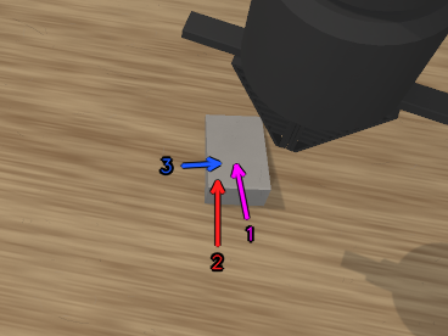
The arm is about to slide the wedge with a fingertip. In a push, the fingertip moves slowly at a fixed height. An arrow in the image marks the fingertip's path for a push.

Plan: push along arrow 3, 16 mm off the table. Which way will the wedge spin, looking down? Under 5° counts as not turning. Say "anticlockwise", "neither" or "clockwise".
neither
